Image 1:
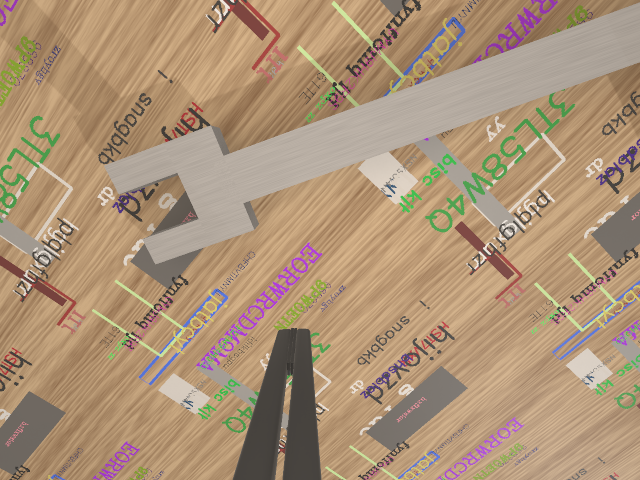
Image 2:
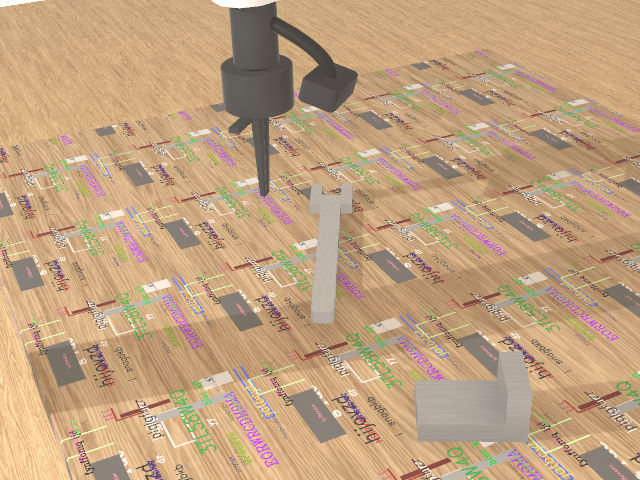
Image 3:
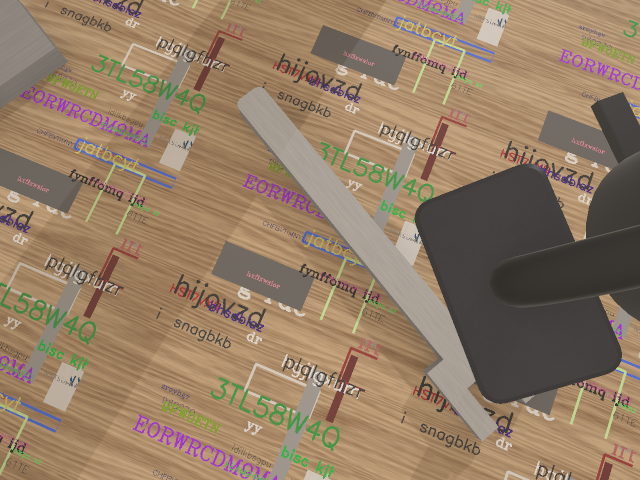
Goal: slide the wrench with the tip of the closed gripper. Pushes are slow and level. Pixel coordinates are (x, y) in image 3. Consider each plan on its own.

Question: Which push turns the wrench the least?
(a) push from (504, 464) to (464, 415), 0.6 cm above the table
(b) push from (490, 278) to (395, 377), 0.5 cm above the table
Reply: (a)
